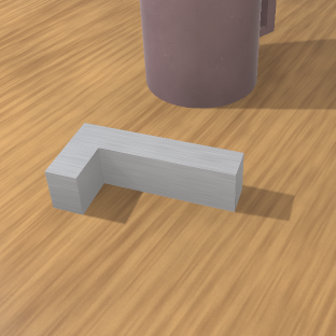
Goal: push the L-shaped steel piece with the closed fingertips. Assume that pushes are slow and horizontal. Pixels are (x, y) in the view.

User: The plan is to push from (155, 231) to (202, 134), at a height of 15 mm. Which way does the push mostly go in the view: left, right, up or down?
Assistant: up

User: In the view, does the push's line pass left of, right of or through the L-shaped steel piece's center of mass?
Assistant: Right of it

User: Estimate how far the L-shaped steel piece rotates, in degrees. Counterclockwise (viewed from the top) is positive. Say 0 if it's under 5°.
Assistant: 49
